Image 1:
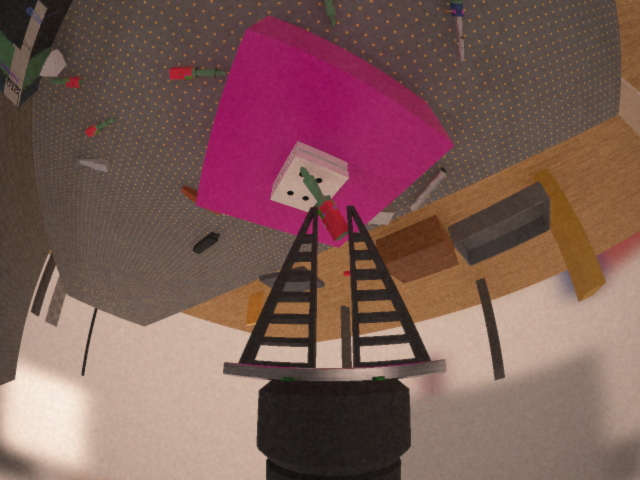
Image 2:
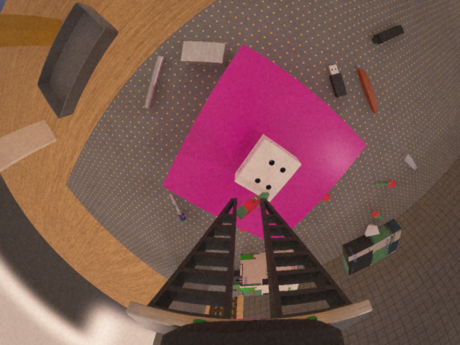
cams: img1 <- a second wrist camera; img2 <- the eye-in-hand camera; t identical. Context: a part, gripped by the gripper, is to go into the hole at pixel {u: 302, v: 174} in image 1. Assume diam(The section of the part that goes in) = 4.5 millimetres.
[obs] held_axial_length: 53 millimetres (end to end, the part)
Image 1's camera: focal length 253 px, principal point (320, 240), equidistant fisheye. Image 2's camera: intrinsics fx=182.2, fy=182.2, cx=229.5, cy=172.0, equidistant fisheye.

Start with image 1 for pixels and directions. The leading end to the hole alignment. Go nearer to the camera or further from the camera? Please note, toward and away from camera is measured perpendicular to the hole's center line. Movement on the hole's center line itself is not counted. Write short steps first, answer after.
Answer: Image 1: leading end at (301, 167), hole at (302, 174)
Image 2: leading end at (268, 193), hole at (268, 187)
Let g be the gap along the axis, d the offset away from image 1's camera, and s the offset to the right in image 1
s ≈ -1.1 mm
In image 1 it looks -4.3 mm out along the axis: 0.67 g + 0.74 d = -4.3
In image 2 it looks 5.7 mm out along the axis: 0.52 g - 0.77 d - 0.38 s = 5.7
Solving: g = 0.7 mm, d = -6.4 mm
Final answer: further
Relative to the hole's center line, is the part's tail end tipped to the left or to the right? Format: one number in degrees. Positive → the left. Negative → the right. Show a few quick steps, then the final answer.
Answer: Leading end at (301, 167)
50 mm back along its center line: (339, 231)
If it were straight, that would be at (297, 230)
The difference has a component of 44.6 px to the right
At about 1.82 px/mm, that's 44.6 / 1.82 = 24.5 mm
Its tail end leans asin(24.5 / 50) = 29° that way, so its leading end points to the left
Final answer: -29
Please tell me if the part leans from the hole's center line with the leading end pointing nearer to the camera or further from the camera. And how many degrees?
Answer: nearer, 12°
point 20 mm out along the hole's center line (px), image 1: (301, 195)
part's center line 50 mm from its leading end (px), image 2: (243, 210)
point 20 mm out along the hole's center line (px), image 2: (271, 199)
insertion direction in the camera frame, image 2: [0.07, -0.44, 0.90]
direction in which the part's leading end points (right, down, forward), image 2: [0.52, -0.13, 0.85]
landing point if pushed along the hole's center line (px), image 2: (267, 193)
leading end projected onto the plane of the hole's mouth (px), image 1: (301, 167)
